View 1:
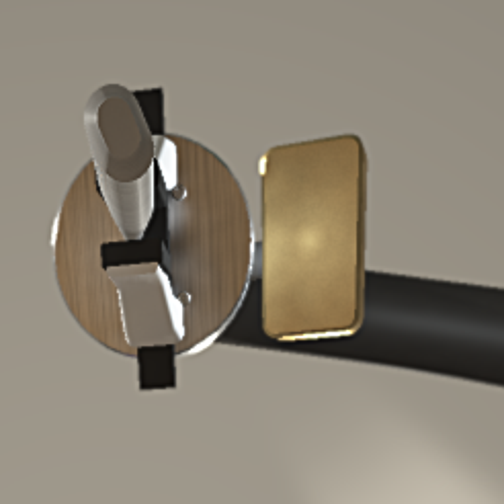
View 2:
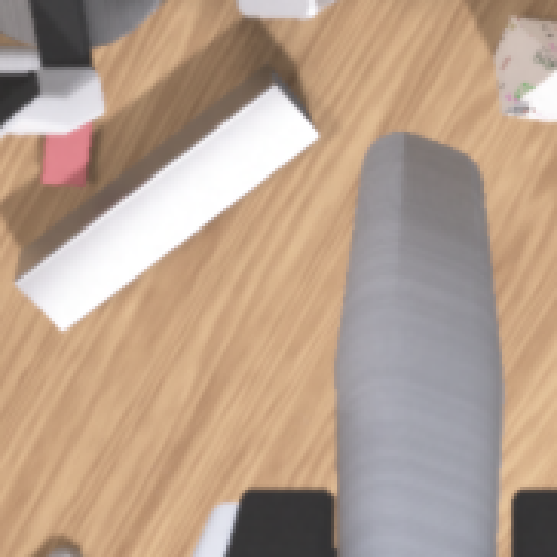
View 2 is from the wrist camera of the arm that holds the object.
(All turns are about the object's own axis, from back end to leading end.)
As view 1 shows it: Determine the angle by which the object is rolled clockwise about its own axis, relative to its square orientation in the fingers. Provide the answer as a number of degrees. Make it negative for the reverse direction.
-22

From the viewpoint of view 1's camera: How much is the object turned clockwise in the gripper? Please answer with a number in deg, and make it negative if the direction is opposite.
-22
